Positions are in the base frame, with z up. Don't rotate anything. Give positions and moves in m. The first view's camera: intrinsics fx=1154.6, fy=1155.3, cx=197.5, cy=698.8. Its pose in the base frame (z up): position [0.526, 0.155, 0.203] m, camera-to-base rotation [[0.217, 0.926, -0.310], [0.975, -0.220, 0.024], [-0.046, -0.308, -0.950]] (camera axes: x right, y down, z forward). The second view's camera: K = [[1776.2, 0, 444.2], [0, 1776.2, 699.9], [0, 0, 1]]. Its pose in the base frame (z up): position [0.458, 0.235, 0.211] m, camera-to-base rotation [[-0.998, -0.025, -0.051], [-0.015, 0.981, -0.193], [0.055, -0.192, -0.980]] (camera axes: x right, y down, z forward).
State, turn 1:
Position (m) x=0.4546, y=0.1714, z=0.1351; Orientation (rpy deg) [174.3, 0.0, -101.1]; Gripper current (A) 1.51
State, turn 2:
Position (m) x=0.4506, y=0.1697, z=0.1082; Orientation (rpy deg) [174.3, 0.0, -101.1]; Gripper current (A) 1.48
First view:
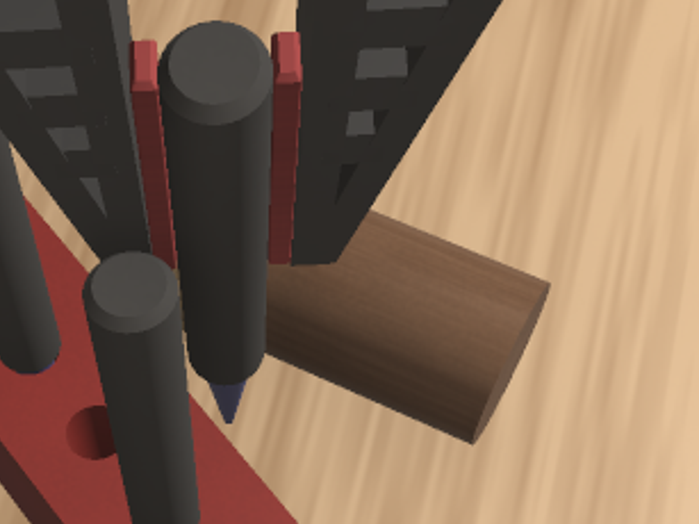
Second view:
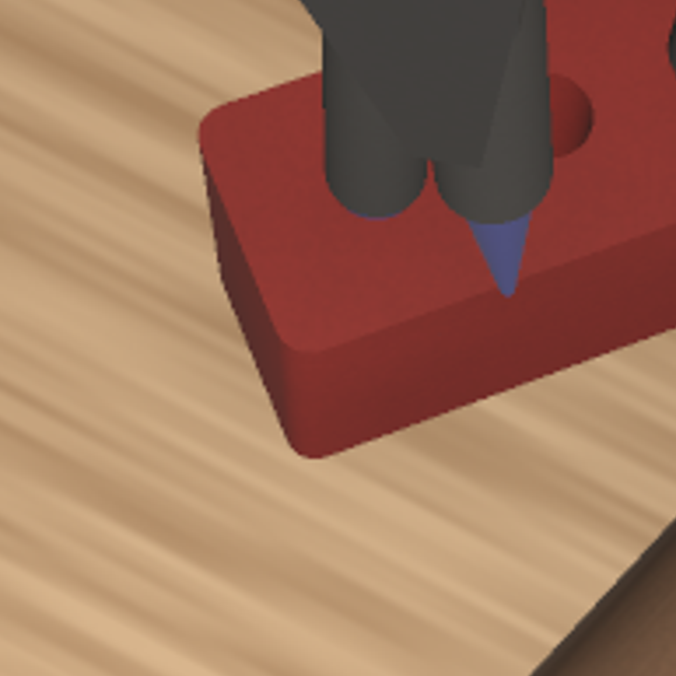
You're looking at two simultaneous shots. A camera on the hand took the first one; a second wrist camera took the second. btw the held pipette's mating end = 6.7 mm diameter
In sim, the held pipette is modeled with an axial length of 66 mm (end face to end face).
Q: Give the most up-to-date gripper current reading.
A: 1.48 A

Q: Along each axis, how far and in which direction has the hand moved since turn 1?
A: x=-0.0040, y=-0.0017, z=-0.0269

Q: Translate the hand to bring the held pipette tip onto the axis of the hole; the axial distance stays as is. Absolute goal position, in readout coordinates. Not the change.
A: x=0.4470, y=0.1522, z=0.1082
